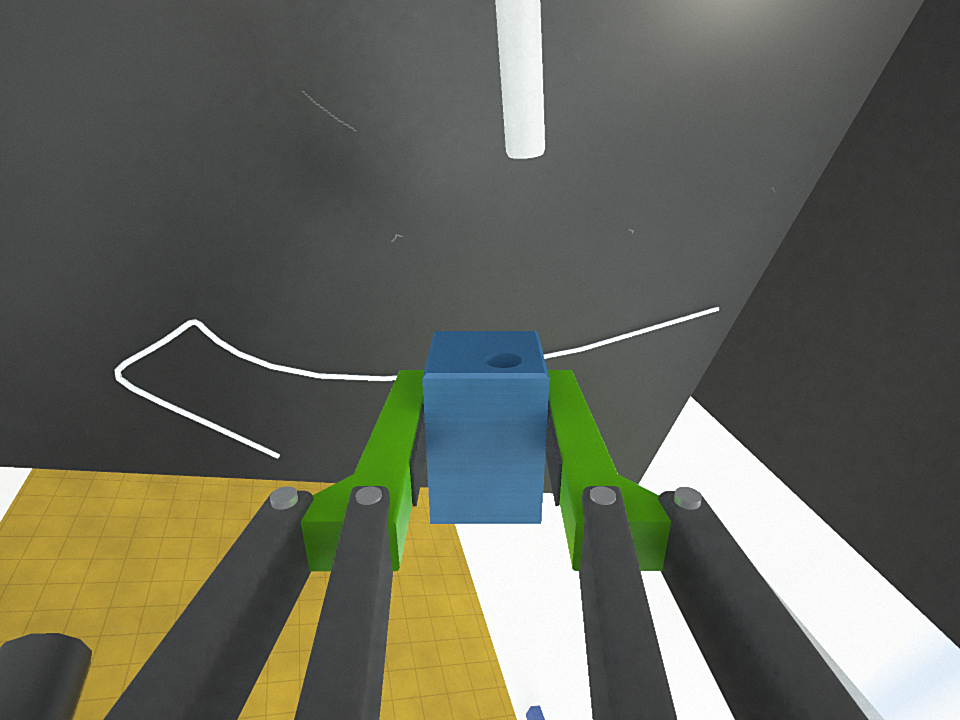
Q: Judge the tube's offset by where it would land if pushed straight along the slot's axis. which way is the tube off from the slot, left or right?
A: right
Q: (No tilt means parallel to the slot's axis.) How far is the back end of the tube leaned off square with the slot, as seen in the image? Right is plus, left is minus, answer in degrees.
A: -5°
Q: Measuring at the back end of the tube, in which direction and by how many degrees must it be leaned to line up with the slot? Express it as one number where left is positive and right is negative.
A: -5°
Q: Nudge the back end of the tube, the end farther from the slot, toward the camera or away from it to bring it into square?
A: Away from it
